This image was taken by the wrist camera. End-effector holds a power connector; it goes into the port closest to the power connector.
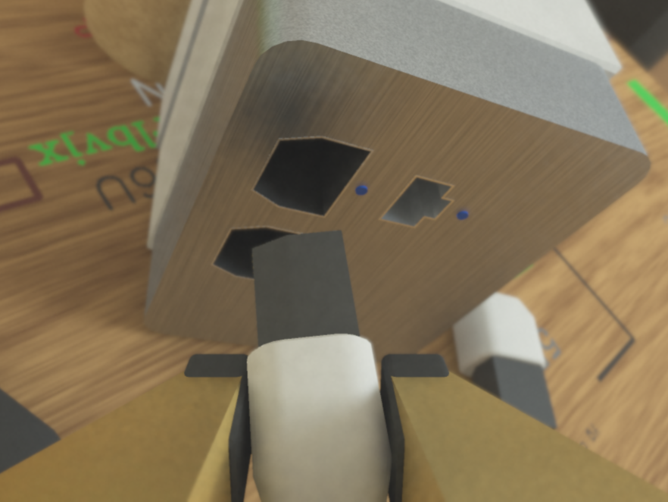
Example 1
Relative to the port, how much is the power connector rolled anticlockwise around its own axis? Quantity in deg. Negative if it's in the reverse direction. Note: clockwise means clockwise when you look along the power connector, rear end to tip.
24
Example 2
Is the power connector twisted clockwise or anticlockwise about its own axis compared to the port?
anticlockwise
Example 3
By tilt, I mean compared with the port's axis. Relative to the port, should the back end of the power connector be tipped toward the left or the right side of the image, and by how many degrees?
Toward the left side, 3 degrees
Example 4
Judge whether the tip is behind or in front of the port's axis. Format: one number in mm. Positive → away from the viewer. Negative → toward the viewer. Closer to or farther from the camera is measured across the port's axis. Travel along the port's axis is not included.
6
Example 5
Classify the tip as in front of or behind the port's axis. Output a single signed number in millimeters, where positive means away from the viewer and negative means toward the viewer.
6
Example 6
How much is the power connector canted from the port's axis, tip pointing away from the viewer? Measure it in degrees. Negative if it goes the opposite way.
1
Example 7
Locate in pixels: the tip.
[297, 264]
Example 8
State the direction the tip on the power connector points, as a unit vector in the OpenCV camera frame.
[-0.12, -0.80, 0.59]
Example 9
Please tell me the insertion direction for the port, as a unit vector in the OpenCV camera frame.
[-0.06, -0.81, 0.58]
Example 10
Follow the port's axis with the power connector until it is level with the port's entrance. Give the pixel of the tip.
[294, 199]
